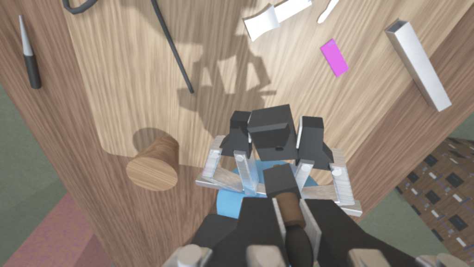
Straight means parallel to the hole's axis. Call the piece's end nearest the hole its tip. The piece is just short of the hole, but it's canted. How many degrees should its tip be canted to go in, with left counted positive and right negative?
-12°

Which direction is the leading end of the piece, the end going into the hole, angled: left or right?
left

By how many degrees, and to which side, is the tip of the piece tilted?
12° to the left

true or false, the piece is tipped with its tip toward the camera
false

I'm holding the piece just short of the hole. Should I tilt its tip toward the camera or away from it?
Toward the camera.

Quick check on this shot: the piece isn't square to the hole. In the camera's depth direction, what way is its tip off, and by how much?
Away from the camera, 17°

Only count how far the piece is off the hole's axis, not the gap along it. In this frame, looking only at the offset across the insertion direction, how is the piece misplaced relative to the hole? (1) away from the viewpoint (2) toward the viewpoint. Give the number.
2

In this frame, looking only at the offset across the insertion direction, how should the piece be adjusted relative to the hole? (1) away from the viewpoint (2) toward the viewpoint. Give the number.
1

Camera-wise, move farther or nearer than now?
Farther
